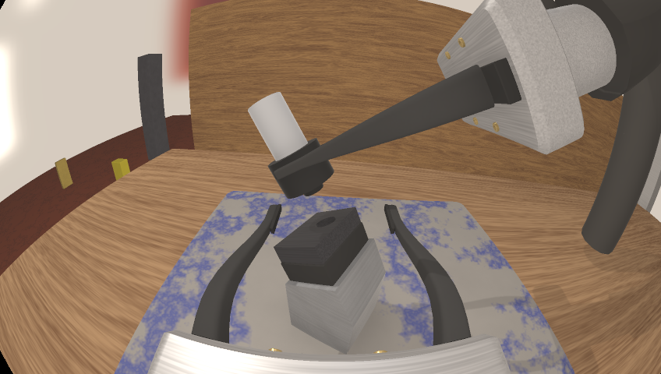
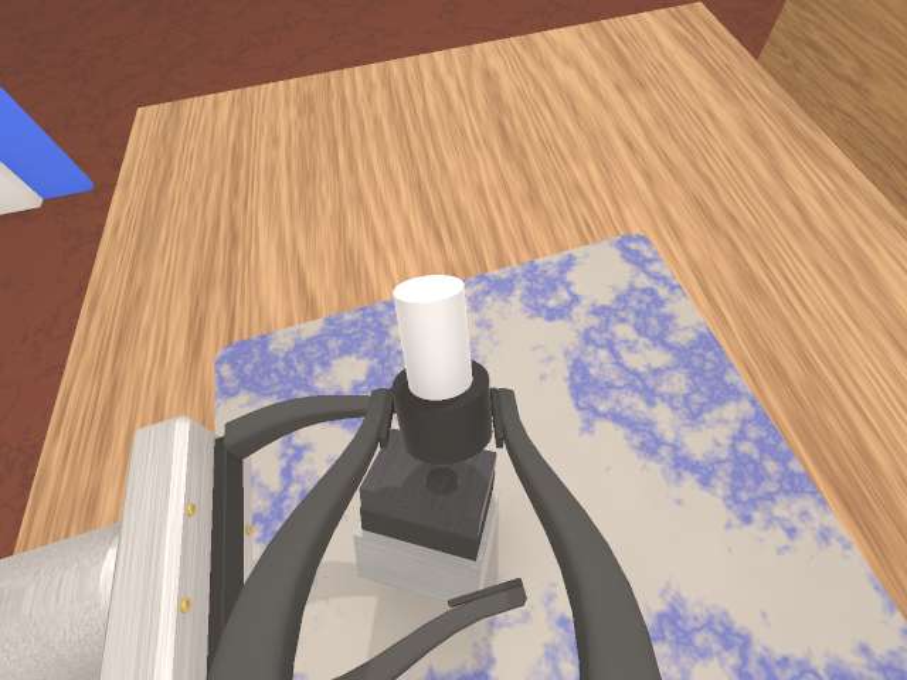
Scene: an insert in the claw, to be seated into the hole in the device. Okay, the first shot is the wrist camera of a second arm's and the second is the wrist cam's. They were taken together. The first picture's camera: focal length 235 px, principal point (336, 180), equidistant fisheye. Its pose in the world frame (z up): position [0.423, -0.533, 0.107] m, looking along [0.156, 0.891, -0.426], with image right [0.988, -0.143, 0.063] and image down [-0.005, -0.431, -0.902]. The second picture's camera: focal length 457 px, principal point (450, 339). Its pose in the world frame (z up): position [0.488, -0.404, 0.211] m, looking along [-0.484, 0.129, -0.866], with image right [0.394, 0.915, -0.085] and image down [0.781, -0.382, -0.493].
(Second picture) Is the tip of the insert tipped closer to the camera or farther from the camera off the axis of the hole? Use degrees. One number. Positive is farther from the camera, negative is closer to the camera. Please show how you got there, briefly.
Tip at (448, 443)
50 mm back along its center line: (434, 330)
If it were straight, that would be at (454, 336)
The difference has a component of 6.4 px farther from the camera
At about 1.59 px/mm, that's 6.4 / 1.59 = 4.0 mm
Its back end leans asin(4.0 / 50) = 5° that way, so its tip points closer to the camera
Answer: -5
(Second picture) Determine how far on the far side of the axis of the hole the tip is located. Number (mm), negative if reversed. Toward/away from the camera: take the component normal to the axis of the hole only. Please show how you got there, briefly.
The second picture: tip at (448, 443), hole at (442, 480)
The first picture: tip at (314, 190), hole at (325, 221)
Let g be the gap along the axis, d the offset away from the second picture's camera, and s the offset to the right in the second picture
s ≈ 1.8 mm
In the second picture it looks 14.3 mm out along the axis: 0.64 g + 0.77 d - 0.01 s = 14.3
In the first picture it looks 21.7 mm out along the axis: 0.95 g + 0.15 d + 0.28 s = 21.7
Solving: g = 22.3 mm, d = 0.1 mm
Answer: +0.1
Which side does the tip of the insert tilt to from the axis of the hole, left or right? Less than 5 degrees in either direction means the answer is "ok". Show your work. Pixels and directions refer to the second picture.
Tip at (448, 443)
50 mm back along its center line: (434, 330)
If it were straight, that would be at (454, 336)
The difference has a component of 21.0 px left
At about 2.96 px/mm, that's 21.0 / 2.96 = 7.1 mm
Its back end leans asin(7.1 / 50) = 8° that way, so its tip points right
Answer: right
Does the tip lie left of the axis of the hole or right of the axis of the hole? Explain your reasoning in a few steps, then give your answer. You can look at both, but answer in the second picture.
Tip at (448, 443), hole at (442, 480)
Gap along the axis ≈ 22.4 mm
Pushed straight in, it lands at (446, 480)
Its miss has a component of 4.2 px right
Scale that way ≈ 2.38 px/mm
Offset = 4.2 / 2.38 = 1.8 mm
Answer: right
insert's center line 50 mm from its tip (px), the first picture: (275, 123)
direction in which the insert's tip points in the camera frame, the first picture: [0.46, 0.84, 0.27]
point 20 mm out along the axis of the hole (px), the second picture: (443, 447)
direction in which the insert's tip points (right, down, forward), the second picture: [0.10, 0.88, 0.47]
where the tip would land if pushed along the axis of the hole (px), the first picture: (326, 220)
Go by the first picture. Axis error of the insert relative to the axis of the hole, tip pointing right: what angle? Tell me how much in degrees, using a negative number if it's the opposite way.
+8
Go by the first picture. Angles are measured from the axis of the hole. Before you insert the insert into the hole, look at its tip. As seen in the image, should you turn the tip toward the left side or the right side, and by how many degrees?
The left side, 8 degrees
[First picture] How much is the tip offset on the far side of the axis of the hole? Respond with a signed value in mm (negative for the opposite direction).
+1.6
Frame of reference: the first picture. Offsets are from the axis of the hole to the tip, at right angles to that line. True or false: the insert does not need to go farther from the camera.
True
